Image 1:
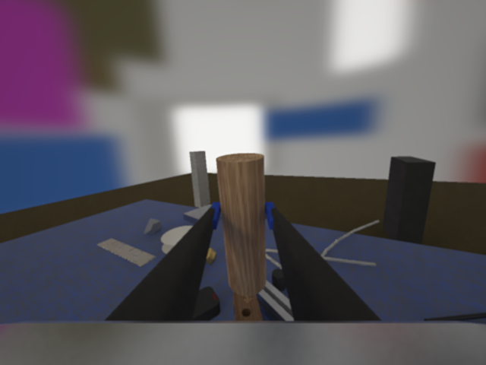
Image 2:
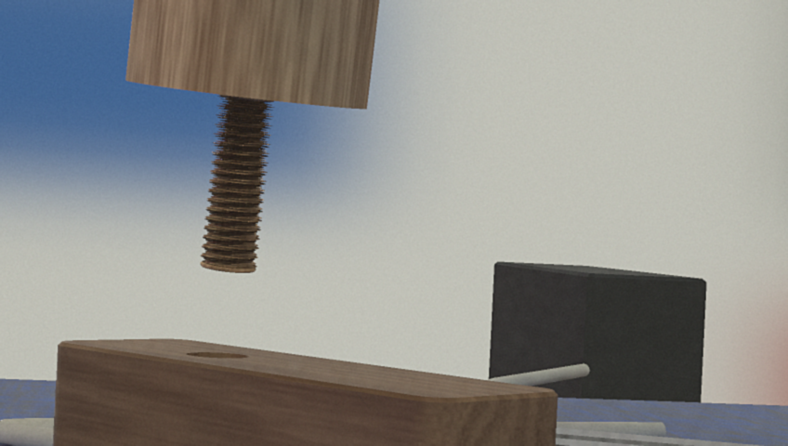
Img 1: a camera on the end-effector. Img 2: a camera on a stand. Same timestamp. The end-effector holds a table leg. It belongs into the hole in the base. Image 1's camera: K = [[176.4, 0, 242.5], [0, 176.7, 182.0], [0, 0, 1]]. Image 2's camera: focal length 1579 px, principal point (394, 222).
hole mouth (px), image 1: (246, 312)
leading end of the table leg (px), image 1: (248, 298)
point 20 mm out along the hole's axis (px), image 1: (245, 293)
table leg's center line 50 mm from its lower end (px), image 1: (245, 254)
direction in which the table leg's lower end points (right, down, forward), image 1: [0.06, 0.94, 0.32]
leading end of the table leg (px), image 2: (227, 268)
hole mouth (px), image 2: (217, 355)
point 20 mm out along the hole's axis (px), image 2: (225, 206)
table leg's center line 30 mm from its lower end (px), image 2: (252, 49)
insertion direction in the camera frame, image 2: [-0.05, 1.00, 0.00]
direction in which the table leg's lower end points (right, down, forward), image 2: [-0.12, 0.99, 0.10]
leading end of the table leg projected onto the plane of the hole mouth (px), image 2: (223, 353)
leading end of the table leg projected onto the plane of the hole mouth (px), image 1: (249, 309)
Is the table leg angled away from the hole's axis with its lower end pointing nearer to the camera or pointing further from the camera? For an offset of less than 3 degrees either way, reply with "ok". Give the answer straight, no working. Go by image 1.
further
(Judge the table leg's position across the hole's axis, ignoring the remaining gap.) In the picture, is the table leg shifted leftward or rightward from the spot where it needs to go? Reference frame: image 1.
It's shifted rightward.
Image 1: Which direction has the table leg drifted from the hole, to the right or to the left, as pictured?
It has drifted to the right.
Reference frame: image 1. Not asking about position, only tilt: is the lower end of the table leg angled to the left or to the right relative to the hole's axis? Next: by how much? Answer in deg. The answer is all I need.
0 degrees
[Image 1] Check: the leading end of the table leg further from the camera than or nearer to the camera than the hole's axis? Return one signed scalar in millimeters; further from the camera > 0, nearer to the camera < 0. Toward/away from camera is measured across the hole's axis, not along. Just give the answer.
+3
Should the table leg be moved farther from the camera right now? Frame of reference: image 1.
No
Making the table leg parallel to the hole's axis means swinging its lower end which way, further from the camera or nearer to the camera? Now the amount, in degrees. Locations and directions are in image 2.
nearer, 6 degrees
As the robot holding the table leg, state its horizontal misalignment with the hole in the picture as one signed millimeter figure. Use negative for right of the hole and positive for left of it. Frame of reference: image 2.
-1 mm
